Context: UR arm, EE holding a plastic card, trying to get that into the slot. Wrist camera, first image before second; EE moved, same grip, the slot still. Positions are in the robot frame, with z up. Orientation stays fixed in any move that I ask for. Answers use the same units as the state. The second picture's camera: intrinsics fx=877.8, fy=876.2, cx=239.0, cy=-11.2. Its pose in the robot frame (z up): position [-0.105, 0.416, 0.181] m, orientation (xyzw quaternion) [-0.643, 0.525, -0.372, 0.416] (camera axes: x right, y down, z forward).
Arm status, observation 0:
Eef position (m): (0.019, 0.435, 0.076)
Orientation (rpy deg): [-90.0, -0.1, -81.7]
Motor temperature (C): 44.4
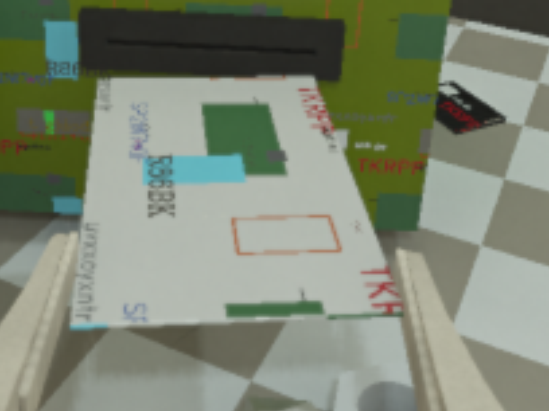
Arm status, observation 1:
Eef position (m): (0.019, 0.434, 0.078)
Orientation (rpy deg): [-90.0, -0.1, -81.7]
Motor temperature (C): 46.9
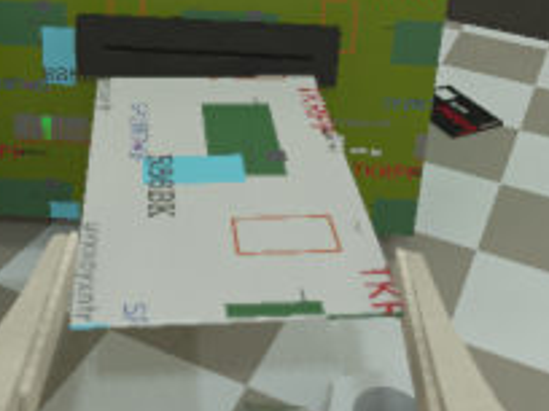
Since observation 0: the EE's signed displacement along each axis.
(0.000, -0.001, 0.002)
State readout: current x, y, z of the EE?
(0.019, 0.434, 0.078)
